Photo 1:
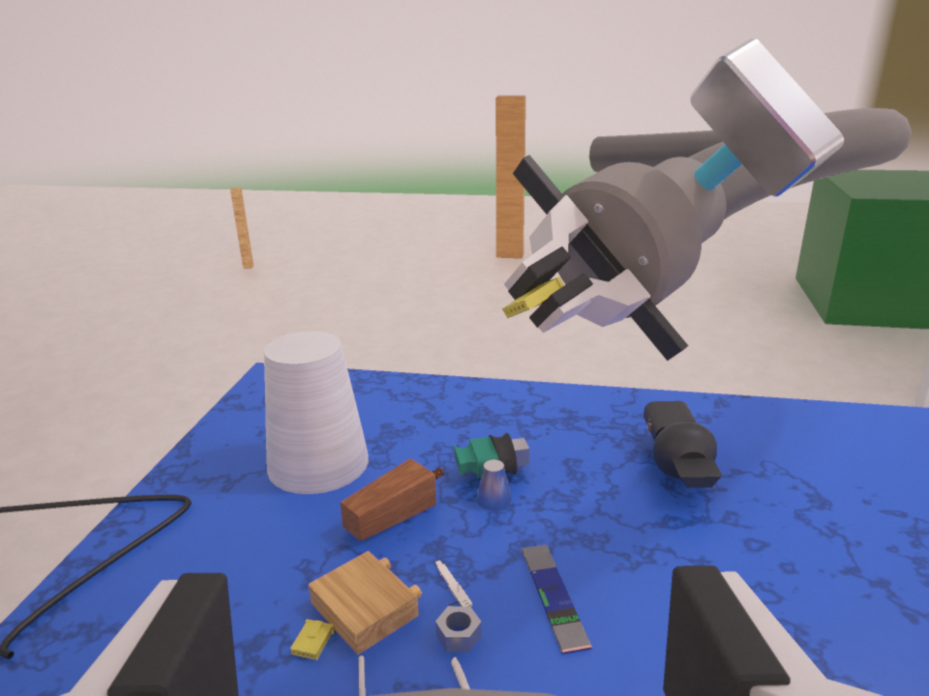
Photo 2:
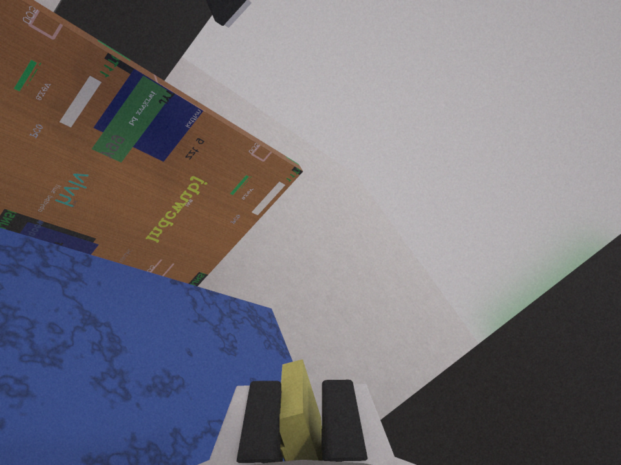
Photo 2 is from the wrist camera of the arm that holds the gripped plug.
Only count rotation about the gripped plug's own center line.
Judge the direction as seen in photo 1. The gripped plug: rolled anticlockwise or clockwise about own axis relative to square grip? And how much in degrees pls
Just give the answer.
clockwise, 15°
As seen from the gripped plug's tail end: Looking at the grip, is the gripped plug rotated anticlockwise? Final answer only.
yes
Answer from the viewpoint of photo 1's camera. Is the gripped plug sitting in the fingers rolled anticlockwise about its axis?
no
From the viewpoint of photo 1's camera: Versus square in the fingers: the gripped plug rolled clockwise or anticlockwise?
clockwise
